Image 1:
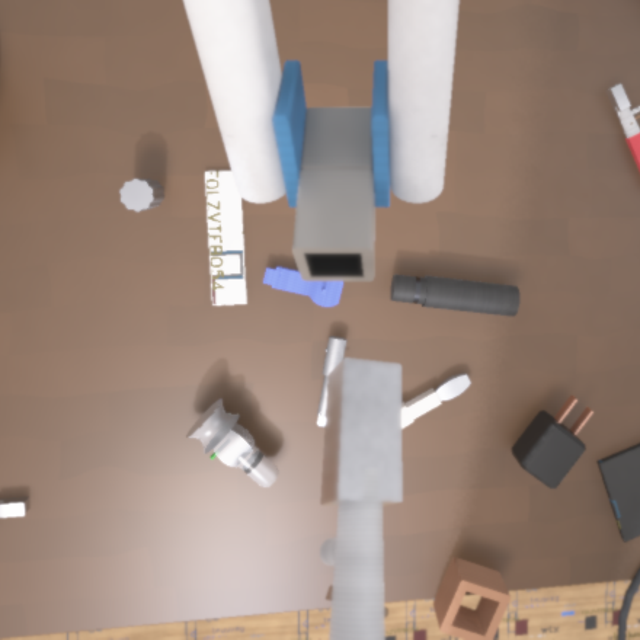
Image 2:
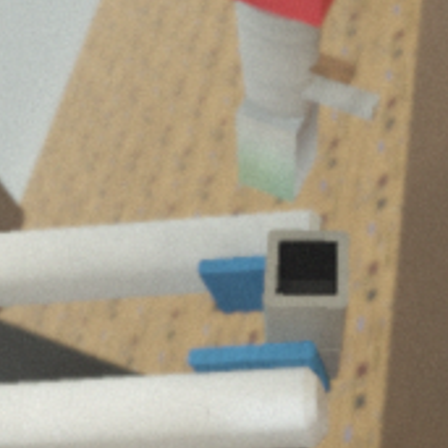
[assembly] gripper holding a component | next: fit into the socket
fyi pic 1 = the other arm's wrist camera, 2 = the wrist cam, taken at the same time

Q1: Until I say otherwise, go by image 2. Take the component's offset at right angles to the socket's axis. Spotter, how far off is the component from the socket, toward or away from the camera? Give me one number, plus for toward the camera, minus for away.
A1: -4.6 mm

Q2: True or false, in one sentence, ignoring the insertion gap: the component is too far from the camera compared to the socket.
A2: True, it is too far from the camera.

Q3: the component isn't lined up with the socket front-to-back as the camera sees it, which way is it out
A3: back, away from the camera

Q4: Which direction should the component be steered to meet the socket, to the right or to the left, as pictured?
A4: It should be steered to the right.

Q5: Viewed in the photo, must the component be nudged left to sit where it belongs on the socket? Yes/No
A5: No

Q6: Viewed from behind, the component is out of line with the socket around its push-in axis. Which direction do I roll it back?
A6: Counterclockwise

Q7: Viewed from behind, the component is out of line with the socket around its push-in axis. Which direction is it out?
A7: Clockwise
